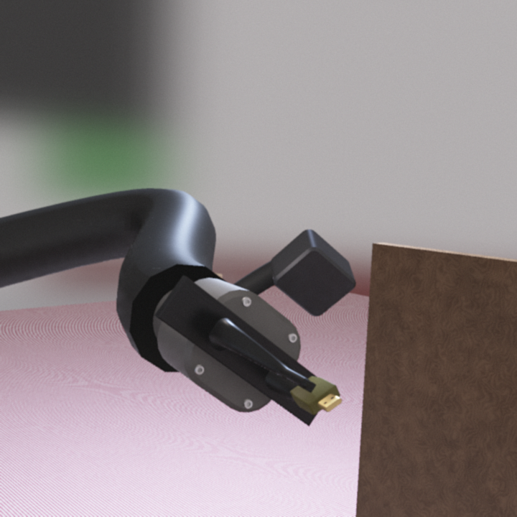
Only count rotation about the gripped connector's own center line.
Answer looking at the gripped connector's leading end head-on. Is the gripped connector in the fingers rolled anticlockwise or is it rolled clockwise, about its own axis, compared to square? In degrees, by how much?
25 degrees clockwise
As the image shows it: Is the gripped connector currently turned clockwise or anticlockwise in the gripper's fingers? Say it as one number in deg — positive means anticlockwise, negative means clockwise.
-25
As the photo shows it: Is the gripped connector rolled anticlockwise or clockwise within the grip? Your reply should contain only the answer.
clockwise
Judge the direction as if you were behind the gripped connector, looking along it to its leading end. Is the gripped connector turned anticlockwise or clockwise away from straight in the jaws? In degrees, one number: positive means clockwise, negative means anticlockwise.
-25
